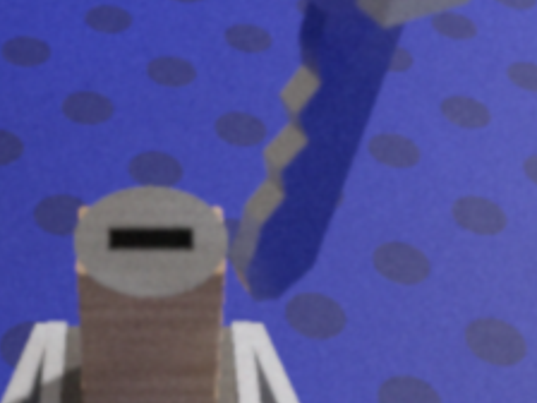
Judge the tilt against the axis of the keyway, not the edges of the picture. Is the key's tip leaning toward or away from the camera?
It's leaning toward the camera.
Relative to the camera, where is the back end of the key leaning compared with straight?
Away from the camera
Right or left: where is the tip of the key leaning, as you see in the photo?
left
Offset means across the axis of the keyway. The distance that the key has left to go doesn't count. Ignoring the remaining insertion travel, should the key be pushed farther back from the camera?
Yes.
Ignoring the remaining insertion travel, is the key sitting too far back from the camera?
No.
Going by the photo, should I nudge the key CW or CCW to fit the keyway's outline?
Nudge it 25° CW.
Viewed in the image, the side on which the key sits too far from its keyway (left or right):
Right
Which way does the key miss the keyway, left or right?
right
